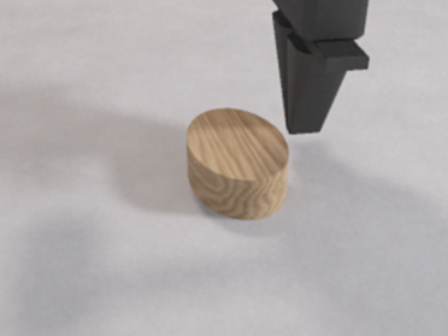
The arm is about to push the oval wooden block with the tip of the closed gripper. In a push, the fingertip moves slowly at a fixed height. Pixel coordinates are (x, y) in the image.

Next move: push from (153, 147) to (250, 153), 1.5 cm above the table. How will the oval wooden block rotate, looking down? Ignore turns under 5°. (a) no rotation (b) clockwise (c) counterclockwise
a
